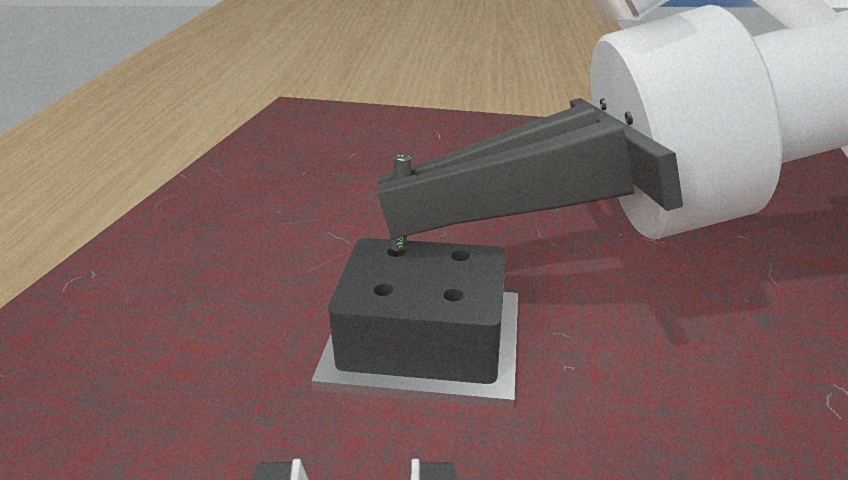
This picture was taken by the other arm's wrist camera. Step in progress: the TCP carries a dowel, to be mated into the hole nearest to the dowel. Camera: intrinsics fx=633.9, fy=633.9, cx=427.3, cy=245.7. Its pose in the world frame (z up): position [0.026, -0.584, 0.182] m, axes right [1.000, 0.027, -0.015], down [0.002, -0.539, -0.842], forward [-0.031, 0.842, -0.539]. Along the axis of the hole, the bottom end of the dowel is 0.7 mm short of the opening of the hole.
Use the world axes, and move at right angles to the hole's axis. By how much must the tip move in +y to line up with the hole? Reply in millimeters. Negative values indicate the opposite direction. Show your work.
Move right ≈ -0.9 mm, along [1.00, 0.09, 0.00]
Move away from the camera ≈ -1.2 mm, along [-0.09, 1.00, 0.00]
y: -0.9 × 0.09 + -1.2 × 1.0 = -1.3 mm
Answer: -1.3
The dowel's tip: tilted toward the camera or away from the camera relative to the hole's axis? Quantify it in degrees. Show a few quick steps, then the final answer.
If it were straight, the dowel would be seen about 57° from end-on
It's seen about 69° from end-on
Its tail end leans 69 - 57 = 12° away from the camera, so its tip points toward the camera
Answer: Toward, 12°
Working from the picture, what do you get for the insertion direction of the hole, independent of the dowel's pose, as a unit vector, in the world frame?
[0.00, 0.00, -1.00]
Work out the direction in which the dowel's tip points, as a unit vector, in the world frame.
[-0.07, -0.20, -0.98]
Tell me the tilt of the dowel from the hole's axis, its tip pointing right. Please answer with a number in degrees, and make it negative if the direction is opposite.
-5
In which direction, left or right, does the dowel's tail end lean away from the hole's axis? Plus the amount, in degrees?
Right, 5°
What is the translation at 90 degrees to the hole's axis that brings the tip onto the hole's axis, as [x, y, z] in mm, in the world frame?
[-0.8, -1.3, 0.0]
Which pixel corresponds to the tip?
(398, 248)
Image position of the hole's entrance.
(396, 251)
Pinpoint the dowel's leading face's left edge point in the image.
(391, 248)
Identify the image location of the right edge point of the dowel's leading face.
(405, 248)
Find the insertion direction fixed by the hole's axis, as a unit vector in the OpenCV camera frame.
[0.01, 0.84, 0.54]
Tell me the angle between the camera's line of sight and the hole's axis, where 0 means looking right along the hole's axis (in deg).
57°
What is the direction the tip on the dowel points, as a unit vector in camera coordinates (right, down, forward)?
[-0.06, 0.93, 0.36]
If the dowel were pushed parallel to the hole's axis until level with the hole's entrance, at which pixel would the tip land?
(398, 250)
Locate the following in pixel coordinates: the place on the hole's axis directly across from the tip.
(396, 250)
